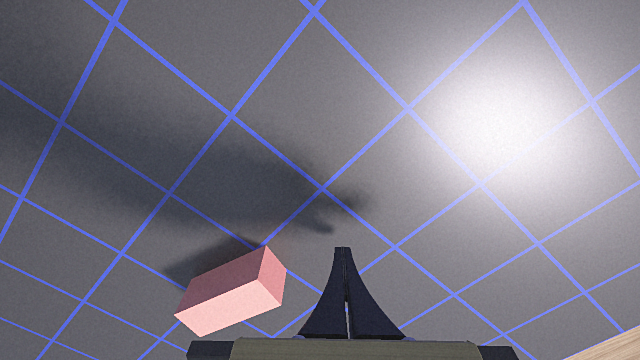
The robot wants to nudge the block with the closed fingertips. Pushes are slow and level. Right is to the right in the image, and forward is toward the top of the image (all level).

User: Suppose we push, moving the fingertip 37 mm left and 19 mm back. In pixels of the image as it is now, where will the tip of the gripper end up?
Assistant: (270, 276)

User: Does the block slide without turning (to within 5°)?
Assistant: Yes.
